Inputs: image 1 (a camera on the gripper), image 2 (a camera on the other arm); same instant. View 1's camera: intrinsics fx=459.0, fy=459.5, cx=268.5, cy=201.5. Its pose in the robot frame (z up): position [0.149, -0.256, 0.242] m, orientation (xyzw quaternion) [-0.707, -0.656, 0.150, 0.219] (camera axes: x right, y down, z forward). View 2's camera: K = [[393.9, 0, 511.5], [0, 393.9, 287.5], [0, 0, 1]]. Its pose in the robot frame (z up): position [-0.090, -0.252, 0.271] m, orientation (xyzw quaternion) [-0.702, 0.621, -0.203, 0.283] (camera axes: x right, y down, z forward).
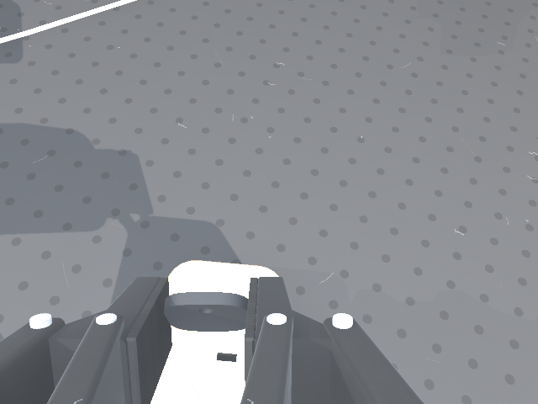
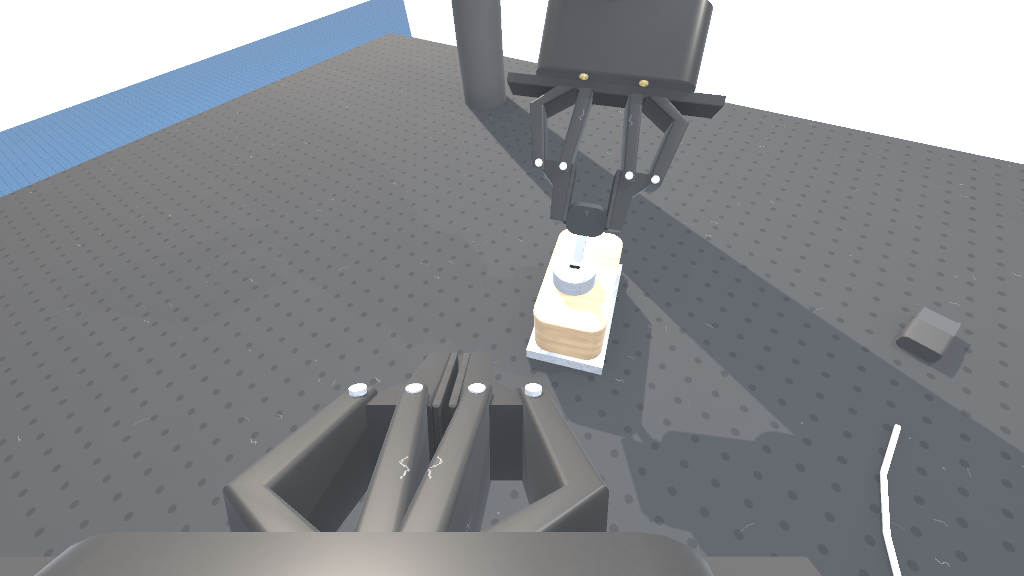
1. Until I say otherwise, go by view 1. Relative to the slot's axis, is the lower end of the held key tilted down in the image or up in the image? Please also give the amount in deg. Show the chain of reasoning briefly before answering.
Lower end at (220, 348)
50 mm back along its center line: (204, 299)
If it were straight, that would be at (217, 305)
The difference has a component of 5.7 px up in the image
At about 3.58 px/mm, that's 5.7 / 3.58 = 1.6 mm
Its tail end leans asin(1.6 / 50) = 2° that way, so its lower end points down in the image
Final answer: 2° down
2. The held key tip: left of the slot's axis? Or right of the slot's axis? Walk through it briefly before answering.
Lower end at (220, 348), slot at (226, 357)
Gap along the axis ≈ 8.1 mm
Pushed straight in, it lands at (221, 353)
Its miss has a component of 5.9 px left
Scale that way ≈ 2.64 px/mm
Offset = 5.9 / 2.64 = 2.2 mm
Final answer: left
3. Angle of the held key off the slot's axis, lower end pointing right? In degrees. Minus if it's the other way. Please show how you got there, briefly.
Lower end at (220, 348)
50 mm back along its center line: (204, 299)
If it were straight, that would be at (217, 305)
The difference has a component of 13.9 px left
At about 3.69 px/mm, that's 13.9 / 3.69 = 3.8 mm
Its tail end leans asin(3.8 / 50) = 4° that way, so its lower end points right
Final answer: 4
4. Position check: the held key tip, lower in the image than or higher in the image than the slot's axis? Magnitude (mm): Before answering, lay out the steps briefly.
Lower end at (220, 348), slot at (226, 357)
Gap along the axis ≈ 8.1 mm
Pushed straight in, it lands at (221, 353)
Its miss has a component of 4.0 px up in the image
Scale that way ≈ 2.72 px/mm
Offset = 4.0 / 2.72 = 1.5 mm
Final answer: 1.5 mm higher
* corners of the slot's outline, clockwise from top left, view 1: (217, 352), (237, 354), (236, 362), (216, 360)
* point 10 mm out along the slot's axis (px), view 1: (226, 351)
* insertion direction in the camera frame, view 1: [-0.08, 0.51, 0.86]
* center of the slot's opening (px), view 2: (574, 266)
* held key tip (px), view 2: (578, 260)
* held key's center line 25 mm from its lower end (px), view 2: (583, 235)
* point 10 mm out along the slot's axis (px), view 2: (575, 257)
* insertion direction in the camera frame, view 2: [0.07, 0.65, 0.76]
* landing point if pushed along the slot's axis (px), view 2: (577, 268)
